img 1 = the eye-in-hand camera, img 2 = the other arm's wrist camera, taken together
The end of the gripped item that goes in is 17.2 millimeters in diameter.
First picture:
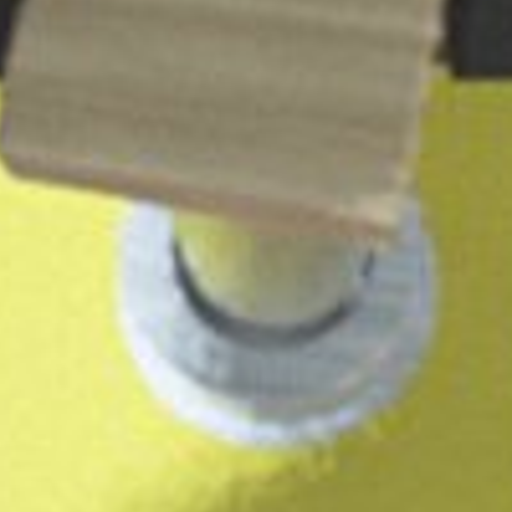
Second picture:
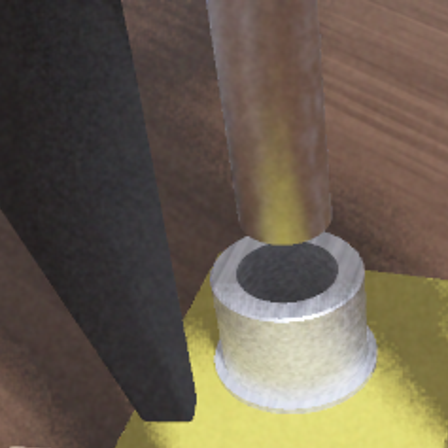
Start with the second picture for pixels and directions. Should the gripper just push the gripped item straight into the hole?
Yes. It's lined up and straight, so guide it straight in.
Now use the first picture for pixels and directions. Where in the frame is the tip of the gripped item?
(277, 231)
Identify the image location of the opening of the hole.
(271, 249)
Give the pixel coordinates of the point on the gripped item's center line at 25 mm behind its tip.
(266, 169)
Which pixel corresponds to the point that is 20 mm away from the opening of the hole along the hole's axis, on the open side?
(264, 206)
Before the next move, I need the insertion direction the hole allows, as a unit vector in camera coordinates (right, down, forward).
[0.04, 0.23, 0.97]
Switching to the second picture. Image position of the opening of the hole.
(287, 270)
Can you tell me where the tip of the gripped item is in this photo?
(285, 217)
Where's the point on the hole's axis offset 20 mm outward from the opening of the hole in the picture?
(277, 179)
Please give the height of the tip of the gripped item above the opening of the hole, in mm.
11.5 mm
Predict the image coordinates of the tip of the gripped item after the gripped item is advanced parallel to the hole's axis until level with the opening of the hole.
(290, 268)
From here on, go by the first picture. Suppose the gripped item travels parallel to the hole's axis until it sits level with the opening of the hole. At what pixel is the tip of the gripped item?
(281, 255)
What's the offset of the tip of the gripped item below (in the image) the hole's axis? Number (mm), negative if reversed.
0.6
